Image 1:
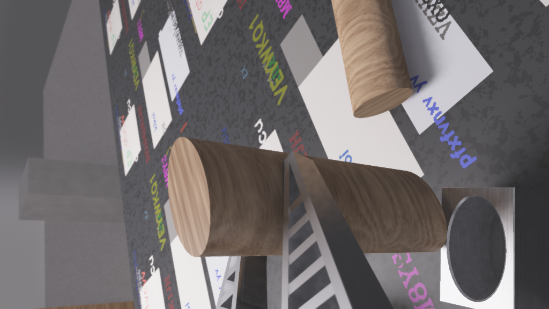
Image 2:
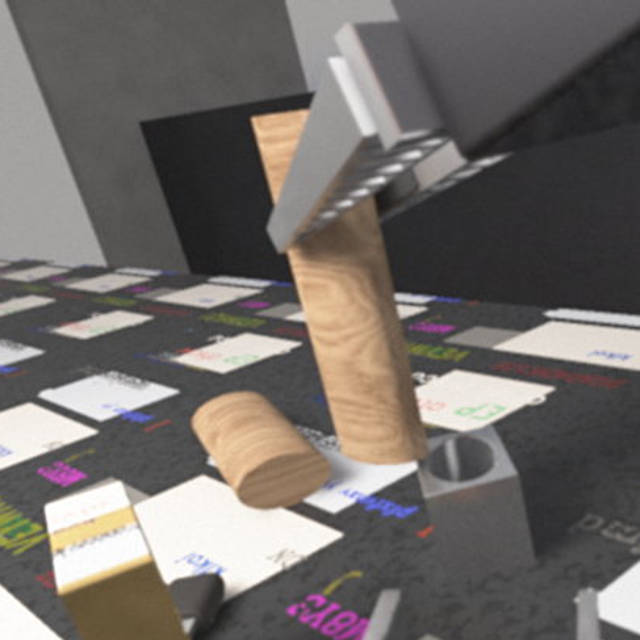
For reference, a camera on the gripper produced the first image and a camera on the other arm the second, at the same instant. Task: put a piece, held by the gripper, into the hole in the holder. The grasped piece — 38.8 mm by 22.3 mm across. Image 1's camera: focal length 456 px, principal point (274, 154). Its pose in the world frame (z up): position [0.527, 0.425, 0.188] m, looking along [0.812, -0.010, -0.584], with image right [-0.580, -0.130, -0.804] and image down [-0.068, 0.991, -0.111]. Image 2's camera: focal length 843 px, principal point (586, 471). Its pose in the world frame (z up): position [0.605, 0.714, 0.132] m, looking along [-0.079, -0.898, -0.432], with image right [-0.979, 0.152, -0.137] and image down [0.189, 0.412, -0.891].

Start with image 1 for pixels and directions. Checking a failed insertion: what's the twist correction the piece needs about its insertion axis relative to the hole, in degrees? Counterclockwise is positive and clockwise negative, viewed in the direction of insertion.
-36°
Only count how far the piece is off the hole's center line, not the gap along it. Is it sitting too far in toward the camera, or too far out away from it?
Too far out away from it
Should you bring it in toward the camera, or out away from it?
In toward the camera
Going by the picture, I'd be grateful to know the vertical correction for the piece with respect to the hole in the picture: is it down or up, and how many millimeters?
Down, 14 mm
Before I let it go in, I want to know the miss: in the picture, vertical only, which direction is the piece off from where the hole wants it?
Up
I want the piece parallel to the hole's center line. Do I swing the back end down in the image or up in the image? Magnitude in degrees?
0 degrees
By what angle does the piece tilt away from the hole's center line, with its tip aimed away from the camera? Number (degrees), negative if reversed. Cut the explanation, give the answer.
1
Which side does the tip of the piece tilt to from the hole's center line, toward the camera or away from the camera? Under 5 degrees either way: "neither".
neither
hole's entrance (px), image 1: (474, 247)
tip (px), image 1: (416, 209)
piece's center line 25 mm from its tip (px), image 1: (378, 207)
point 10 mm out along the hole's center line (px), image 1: (460, 247)
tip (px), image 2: (384, 449)
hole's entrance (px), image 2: (461, 457)
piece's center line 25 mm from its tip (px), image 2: (367, 381)
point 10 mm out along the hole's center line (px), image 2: (455, 430)
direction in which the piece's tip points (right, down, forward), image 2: [0.12, 0.90, 0.43]
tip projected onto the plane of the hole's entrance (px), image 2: (387, 459)
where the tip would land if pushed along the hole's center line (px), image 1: (422, 210)
